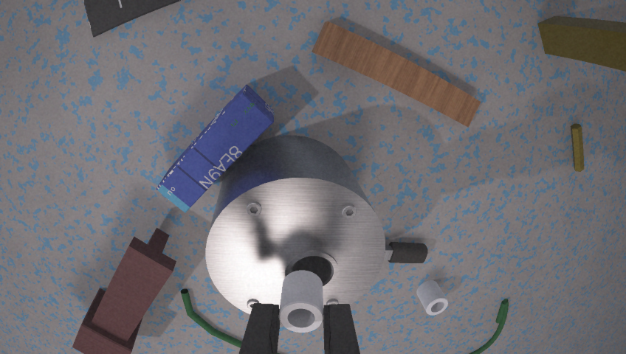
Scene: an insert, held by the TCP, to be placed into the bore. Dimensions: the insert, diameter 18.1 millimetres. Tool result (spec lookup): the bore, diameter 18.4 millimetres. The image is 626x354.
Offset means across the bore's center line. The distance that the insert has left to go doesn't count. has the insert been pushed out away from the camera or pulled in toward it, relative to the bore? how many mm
pushed out away from the camera, 3 mm

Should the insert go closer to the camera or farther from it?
Closer

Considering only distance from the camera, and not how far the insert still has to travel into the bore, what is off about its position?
It is too far from the camera

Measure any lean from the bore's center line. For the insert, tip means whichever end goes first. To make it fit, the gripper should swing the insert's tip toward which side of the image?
Left

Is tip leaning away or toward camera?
away

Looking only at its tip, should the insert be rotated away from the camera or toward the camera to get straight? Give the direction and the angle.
Toward the camera, 3.8°

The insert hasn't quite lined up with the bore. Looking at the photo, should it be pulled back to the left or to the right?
It should be pulled back to the right.

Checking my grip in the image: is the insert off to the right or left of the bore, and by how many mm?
Left, 5 mm

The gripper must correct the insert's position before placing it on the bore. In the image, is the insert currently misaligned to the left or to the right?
To the left
